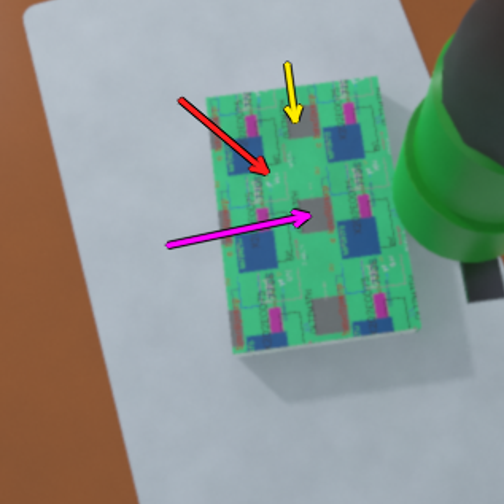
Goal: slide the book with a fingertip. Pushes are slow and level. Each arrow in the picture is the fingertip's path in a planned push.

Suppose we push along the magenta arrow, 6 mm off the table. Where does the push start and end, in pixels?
From (168, 245) to (307, 215)

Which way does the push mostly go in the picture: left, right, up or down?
right

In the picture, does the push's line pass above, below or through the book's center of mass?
Through it

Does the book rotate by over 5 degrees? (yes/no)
no
